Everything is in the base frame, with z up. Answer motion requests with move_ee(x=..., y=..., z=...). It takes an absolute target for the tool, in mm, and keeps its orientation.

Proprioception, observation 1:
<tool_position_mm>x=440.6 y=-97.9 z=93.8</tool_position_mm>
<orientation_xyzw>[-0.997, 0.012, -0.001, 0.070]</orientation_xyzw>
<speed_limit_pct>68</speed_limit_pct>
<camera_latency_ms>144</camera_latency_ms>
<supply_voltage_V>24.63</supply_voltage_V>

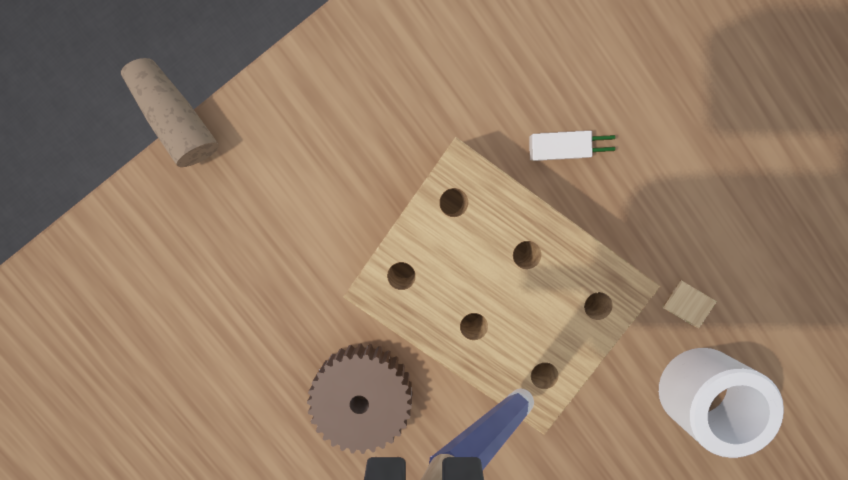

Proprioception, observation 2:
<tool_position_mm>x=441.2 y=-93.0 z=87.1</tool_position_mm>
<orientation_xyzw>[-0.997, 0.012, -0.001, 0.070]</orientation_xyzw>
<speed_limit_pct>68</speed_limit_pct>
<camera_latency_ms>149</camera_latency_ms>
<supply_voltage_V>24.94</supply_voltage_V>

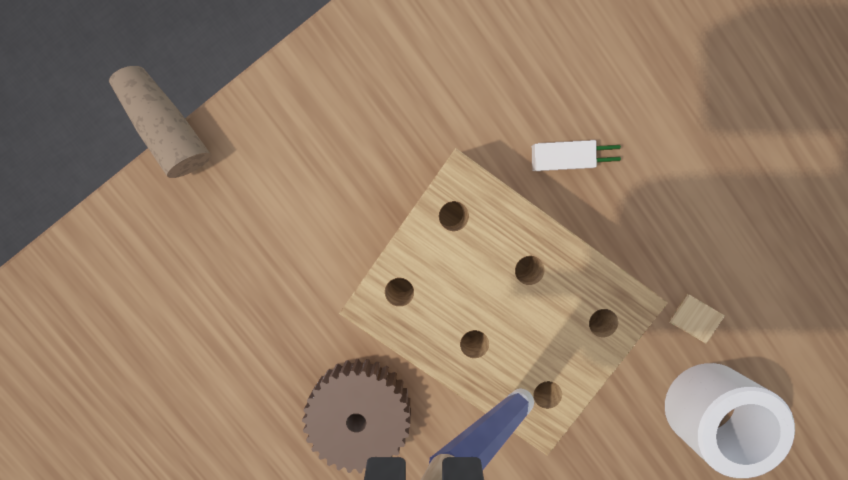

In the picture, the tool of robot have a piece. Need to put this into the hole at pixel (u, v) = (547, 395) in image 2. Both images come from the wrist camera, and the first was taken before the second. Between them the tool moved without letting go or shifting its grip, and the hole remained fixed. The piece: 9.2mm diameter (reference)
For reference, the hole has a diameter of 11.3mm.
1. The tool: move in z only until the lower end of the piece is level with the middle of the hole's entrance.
move_ee(x=441.2, y=-93.0, z=84.4)

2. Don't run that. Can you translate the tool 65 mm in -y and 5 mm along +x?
move_ee(x=446.2, y=-158.0, z=87.1)
